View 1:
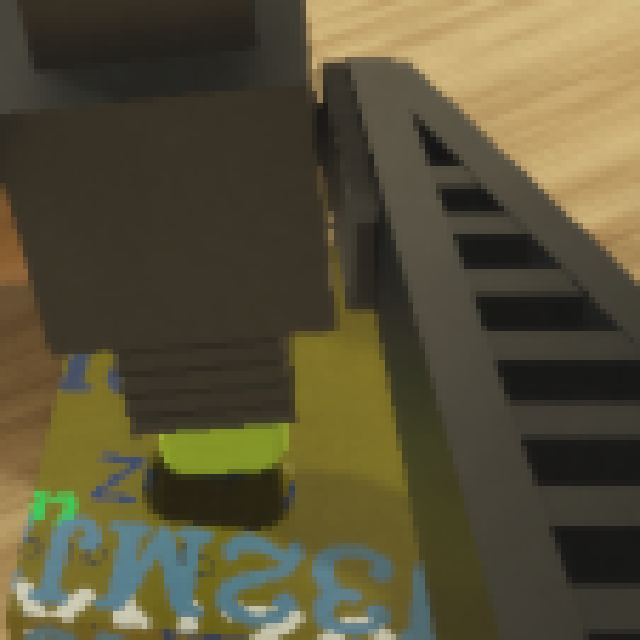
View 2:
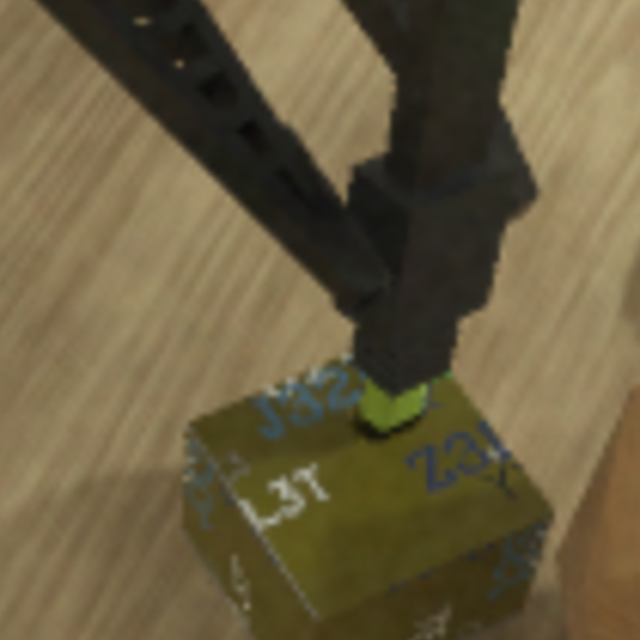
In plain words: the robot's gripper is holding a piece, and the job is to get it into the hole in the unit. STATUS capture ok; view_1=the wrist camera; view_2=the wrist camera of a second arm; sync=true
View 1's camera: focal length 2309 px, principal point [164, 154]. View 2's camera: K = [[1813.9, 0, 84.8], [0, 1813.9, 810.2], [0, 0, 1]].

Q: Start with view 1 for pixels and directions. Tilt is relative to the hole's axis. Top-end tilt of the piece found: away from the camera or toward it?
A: The top end is tilted 8° toward the camera.

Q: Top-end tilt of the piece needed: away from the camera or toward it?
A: The top end needs tilting 8° away from the camera.

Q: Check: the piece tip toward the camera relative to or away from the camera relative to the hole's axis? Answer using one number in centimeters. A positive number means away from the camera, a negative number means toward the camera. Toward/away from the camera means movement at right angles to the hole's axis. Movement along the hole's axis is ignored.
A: 0.2

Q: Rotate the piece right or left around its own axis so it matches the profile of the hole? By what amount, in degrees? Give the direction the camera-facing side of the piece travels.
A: left, 8°
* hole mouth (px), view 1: [218, 485]
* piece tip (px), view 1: [224, 440]
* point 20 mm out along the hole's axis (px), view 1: [223, 285]
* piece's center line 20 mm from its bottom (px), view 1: [191, 265]
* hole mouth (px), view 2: [385, 416]
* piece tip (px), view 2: [391, 411]
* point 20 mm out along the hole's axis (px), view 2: [401, 329]
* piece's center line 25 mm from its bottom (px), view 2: [415, 275]
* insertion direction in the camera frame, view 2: [0.03, 0.44, 0.90]
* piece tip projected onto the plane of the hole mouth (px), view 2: [389, 424]
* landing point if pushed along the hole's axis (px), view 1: [224, 469]
